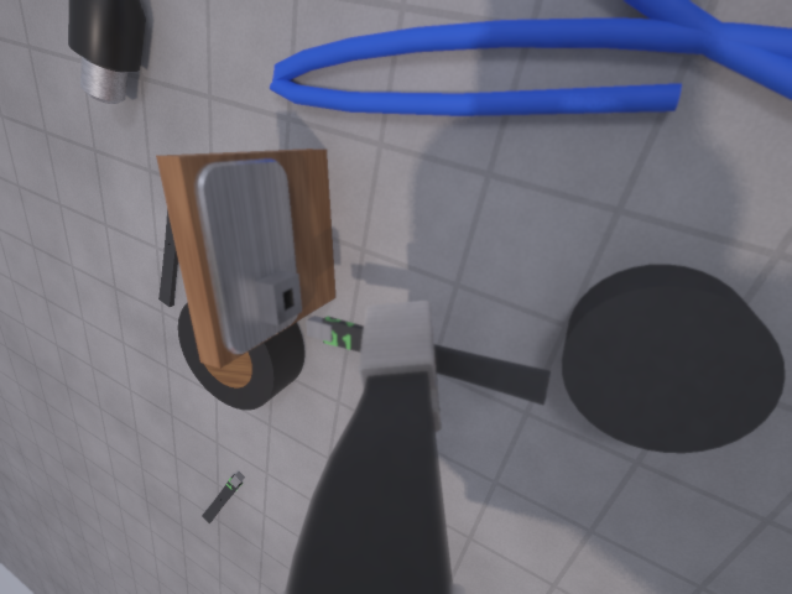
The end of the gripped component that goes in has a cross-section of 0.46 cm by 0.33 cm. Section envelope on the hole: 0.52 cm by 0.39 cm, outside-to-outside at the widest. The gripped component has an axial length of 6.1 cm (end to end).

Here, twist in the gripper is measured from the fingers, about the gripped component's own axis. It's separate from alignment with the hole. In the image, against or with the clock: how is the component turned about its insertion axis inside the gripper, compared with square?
with the clock

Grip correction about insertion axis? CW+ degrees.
-19°

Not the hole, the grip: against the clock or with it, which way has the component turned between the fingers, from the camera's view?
with

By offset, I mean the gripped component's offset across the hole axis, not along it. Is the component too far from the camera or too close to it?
Too far from the camera, by 5.1 mm.

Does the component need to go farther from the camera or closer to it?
Closer to the camera, by 5.1 mm.

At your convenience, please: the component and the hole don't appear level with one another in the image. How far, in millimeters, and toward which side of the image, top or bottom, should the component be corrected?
Toward the top, 5.5 mm

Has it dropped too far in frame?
Yes

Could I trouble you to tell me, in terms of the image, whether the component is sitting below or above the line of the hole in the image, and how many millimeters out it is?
Below, 5.5 mm

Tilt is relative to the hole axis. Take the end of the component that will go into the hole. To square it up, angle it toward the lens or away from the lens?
Toward the lens

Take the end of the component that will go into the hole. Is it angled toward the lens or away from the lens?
Away from the lens
